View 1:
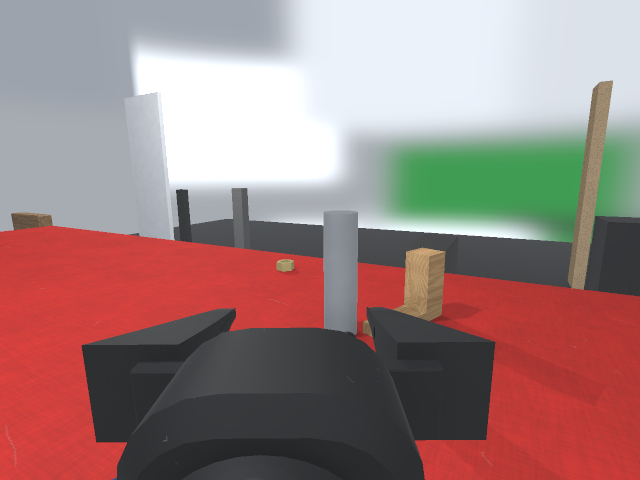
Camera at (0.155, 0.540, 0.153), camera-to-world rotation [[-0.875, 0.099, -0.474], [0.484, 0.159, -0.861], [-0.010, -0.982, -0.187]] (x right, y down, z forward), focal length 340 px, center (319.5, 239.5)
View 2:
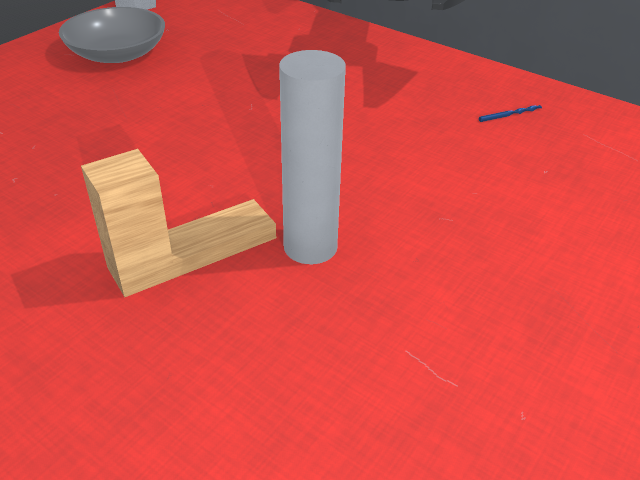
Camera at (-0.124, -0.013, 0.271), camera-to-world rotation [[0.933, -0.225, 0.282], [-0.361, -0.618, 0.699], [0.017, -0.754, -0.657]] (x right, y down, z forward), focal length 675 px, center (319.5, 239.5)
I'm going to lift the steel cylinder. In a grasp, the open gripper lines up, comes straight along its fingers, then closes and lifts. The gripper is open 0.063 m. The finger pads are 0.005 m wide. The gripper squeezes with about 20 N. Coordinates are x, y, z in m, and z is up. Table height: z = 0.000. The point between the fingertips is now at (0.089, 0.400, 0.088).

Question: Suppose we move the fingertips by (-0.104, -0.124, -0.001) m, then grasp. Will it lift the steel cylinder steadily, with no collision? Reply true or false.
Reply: true

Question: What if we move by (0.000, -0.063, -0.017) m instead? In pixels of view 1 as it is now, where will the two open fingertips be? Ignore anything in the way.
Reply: (211, 303) and (307, 302)

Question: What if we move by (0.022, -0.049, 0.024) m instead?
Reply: (170, 250) and (282, 249)

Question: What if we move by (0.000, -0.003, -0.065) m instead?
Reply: (241, 426) and (360, 425)

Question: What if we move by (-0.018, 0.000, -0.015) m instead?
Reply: (271, 332) and (394, 331)

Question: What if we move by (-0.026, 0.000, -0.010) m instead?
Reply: (286, 320) and (406, 319)

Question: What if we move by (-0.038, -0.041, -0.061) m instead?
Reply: (280, 366) and (373, 365)

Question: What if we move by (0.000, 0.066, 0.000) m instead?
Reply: (292, 384) and (492, 382)

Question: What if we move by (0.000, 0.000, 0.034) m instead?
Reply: (231, 244) and (367, 242)
